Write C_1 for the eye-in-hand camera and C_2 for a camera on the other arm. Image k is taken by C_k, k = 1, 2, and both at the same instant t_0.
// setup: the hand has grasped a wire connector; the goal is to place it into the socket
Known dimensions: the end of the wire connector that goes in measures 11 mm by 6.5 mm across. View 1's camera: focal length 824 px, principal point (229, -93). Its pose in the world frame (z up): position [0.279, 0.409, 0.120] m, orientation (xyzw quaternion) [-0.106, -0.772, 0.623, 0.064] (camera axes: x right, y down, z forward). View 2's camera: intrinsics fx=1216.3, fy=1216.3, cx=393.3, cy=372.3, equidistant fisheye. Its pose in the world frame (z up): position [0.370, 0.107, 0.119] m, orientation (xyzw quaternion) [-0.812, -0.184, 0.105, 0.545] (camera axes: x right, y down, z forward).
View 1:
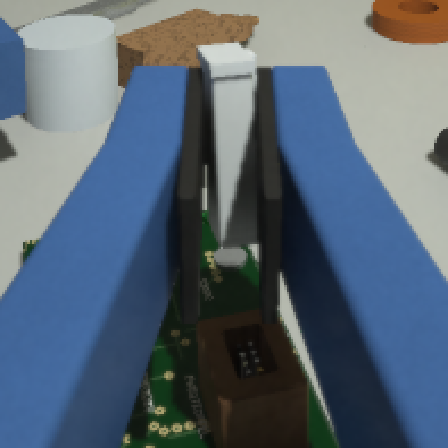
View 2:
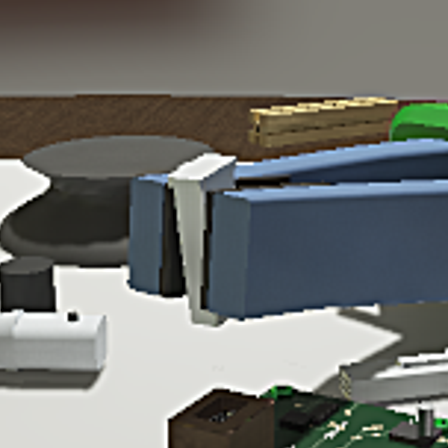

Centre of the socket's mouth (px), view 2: (221, 409)
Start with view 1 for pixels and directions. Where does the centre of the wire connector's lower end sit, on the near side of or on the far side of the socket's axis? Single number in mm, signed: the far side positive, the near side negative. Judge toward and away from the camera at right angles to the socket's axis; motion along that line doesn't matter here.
2
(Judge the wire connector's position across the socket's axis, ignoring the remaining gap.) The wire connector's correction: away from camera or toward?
Toward the camera.
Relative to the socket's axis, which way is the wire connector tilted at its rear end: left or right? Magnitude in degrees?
Left, 1°
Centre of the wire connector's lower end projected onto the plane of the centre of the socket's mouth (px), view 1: (237, 342)
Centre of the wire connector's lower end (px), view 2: (219, 314)
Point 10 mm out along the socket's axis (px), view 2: (220, 362)
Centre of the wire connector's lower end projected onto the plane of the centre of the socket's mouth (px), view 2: (222, 414)
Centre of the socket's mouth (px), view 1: (249, 349)
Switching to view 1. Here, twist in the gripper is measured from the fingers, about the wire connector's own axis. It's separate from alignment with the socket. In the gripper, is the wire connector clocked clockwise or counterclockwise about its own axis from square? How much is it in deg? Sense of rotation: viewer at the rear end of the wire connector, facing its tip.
Counterclockwise, 12°
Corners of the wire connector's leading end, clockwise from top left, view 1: (207, 220), (244, 214), (260, 244), (220, 250)
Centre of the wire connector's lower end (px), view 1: (233, 232)
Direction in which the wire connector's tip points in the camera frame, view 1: [0.05, 1.00, 0.08]
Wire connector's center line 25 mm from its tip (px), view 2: (205, 192)
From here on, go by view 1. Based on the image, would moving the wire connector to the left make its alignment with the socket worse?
Yes
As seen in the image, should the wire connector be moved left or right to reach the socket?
Right
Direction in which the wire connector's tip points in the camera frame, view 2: [0.04, 0.87, 0.49]
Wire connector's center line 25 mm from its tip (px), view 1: (226, 83)
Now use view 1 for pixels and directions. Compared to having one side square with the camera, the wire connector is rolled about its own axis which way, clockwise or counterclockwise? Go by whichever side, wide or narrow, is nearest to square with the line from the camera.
Counterclockwise
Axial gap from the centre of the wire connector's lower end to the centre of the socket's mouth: 21 mm
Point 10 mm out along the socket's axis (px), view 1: (247, 297)
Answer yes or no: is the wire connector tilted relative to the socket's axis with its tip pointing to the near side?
Yes
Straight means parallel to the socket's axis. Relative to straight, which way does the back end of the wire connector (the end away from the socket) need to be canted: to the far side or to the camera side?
Camera side
